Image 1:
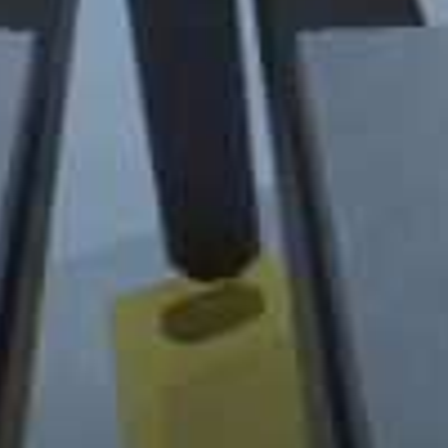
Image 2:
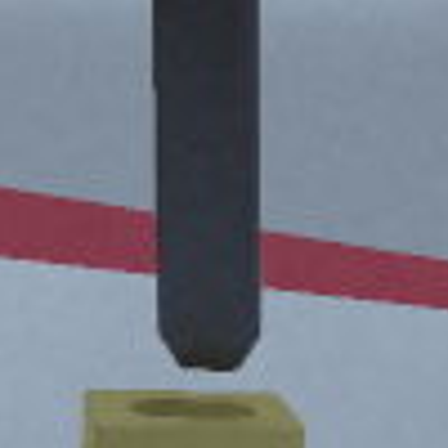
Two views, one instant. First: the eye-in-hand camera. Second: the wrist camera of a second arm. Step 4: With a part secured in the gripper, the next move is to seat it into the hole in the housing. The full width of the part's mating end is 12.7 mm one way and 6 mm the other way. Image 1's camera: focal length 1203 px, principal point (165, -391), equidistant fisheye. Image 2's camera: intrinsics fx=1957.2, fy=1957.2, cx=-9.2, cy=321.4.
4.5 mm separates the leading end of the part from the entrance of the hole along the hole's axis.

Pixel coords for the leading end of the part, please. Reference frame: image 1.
(216, 271)
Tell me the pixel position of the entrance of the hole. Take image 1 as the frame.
(211, 312)
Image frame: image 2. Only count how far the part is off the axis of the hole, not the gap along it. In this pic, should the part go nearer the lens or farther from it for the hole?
Nearer
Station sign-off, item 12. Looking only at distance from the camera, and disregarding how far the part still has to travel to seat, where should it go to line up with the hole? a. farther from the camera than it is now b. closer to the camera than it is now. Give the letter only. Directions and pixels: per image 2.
b
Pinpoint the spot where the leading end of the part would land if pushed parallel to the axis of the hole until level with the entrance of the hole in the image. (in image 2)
(207, 403)
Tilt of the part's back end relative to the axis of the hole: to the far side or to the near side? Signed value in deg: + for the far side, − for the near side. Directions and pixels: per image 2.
-1
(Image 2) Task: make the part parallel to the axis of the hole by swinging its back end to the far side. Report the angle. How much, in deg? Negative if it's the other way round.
1
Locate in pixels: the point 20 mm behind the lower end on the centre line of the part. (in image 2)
(207, 202)
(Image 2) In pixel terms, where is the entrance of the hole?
(191, 408)
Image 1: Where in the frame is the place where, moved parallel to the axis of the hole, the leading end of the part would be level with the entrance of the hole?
(216, 293)
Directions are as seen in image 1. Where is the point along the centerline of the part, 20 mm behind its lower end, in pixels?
(202, 167)
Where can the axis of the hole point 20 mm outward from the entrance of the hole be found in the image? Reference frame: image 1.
(207, 208)
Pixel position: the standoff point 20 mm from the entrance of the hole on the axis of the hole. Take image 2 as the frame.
(200, 243)
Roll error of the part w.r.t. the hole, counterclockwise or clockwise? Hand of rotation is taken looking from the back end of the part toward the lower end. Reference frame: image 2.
Clockwise
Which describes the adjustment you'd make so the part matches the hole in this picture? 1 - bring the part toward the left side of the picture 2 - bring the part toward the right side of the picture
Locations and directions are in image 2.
1
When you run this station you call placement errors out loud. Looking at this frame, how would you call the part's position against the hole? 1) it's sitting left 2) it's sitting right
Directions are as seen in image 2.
2
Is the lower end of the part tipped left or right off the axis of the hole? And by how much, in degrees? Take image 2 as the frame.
Right, 4 degrees
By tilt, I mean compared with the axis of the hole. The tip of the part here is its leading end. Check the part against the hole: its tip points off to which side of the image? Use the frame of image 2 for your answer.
Right
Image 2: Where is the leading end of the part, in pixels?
(209, 367)
